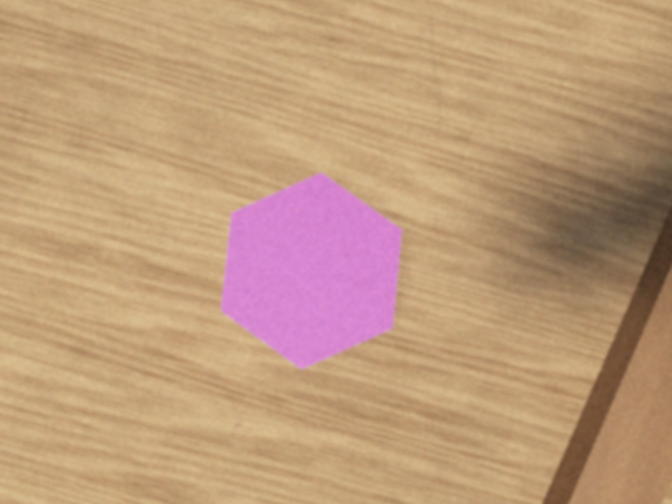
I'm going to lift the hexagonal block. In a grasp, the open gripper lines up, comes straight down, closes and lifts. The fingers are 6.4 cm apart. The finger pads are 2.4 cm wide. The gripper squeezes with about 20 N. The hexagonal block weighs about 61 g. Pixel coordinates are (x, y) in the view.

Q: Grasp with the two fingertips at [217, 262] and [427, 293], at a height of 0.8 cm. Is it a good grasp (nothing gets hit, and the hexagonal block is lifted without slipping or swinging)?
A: Yes.
